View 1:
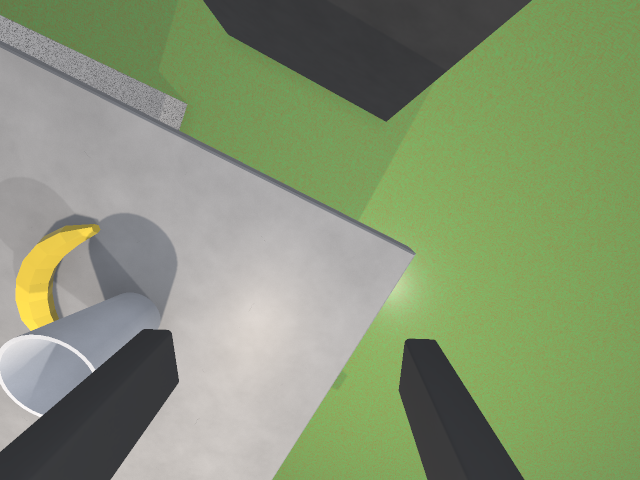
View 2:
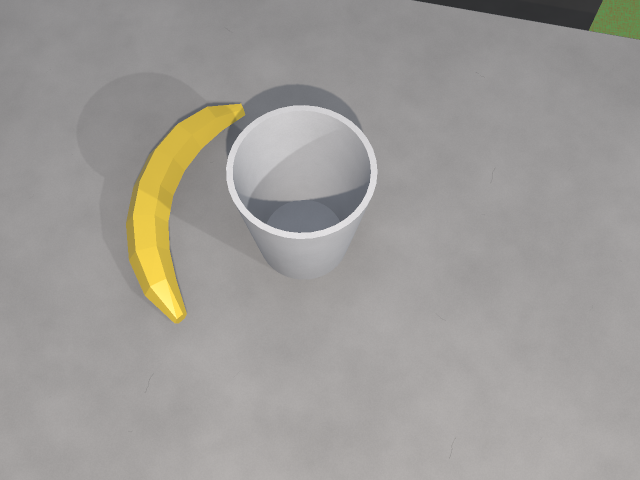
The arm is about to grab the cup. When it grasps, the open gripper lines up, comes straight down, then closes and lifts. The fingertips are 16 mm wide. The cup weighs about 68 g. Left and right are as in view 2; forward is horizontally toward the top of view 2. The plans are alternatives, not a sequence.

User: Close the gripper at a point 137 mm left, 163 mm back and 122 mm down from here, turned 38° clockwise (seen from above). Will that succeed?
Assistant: Yes.

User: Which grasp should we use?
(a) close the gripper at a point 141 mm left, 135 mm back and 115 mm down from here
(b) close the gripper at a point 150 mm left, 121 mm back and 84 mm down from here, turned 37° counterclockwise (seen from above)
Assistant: (a)

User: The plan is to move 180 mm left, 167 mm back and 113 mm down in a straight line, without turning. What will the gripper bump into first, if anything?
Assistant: The cup

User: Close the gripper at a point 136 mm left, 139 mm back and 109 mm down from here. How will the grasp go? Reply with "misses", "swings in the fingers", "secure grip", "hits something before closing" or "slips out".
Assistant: secure grip

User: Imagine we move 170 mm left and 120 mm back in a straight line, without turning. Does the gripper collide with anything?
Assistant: No.
